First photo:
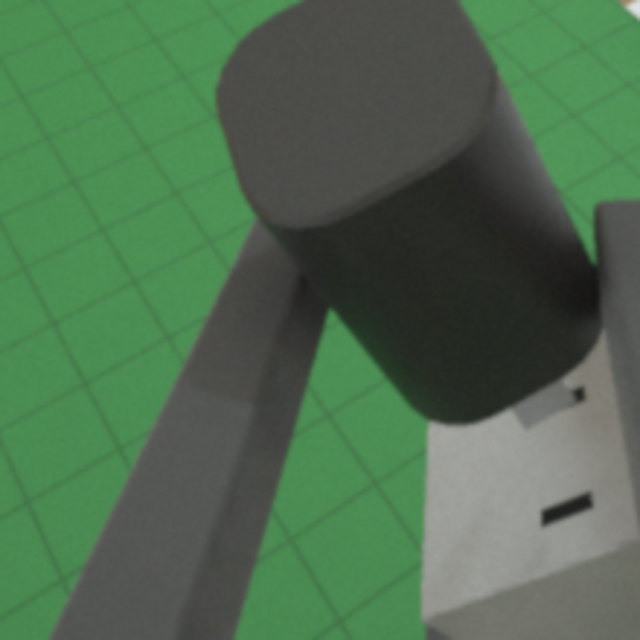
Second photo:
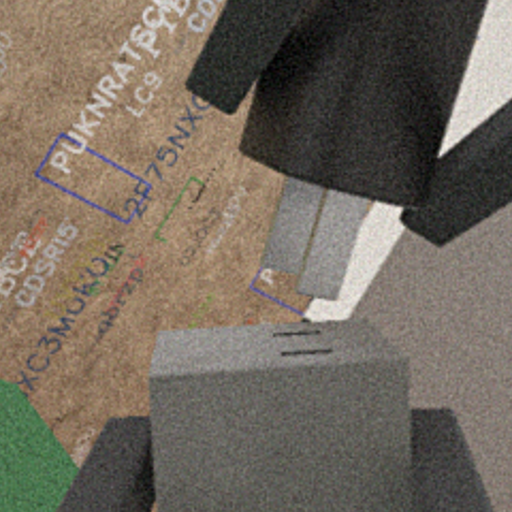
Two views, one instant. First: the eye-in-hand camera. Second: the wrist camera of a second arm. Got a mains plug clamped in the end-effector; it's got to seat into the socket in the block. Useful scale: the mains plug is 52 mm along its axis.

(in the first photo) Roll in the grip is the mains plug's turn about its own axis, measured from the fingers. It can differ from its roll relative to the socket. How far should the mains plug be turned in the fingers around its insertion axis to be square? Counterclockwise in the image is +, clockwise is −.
-21°
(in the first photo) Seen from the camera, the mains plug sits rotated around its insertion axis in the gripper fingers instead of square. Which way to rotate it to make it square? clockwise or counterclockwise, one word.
clockwise
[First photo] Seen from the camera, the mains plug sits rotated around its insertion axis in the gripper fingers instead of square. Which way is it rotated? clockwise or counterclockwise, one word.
counterclockwise
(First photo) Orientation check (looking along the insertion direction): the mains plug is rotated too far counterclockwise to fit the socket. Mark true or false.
True
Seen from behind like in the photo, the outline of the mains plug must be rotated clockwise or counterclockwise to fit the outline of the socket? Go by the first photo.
clockwise
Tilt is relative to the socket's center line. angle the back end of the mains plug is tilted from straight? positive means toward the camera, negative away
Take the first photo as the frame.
+17°
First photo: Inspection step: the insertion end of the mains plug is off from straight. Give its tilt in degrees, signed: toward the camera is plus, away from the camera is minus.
-17°
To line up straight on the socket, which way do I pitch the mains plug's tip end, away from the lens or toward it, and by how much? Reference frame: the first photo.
Toward the lens, 17°
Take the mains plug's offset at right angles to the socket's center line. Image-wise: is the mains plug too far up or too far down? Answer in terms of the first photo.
Too far up
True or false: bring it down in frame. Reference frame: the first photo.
True
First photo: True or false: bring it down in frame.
True
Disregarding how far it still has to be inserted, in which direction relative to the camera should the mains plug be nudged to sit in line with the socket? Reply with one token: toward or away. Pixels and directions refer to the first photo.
toward
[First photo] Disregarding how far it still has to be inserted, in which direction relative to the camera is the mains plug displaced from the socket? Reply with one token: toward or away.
away
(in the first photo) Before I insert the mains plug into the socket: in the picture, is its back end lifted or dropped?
Lifted
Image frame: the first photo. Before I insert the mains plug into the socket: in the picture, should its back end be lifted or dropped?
Dropped
